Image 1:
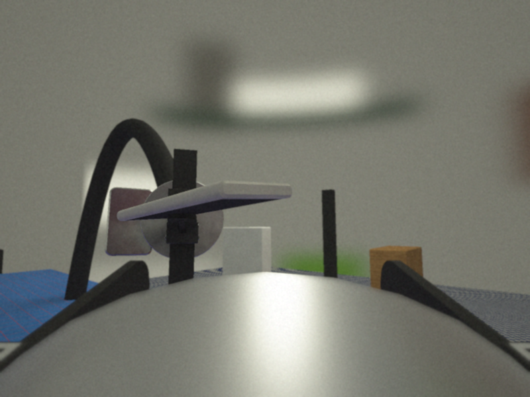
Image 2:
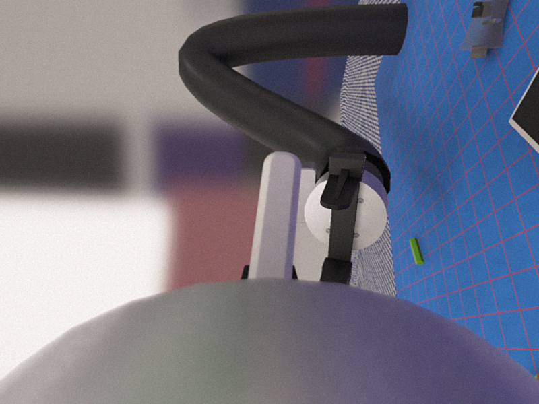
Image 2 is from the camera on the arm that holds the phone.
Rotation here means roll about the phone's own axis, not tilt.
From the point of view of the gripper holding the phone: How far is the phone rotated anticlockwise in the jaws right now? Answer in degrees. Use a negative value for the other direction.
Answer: -7

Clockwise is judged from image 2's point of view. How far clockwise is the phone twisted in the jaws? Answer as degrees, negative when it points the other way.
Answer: 7

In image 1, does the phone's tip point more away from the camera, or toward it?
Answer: Toward

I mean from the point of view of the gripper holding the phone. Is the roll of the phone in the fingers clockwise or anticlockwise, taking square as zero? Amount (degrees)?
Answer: Clockwise, 7°
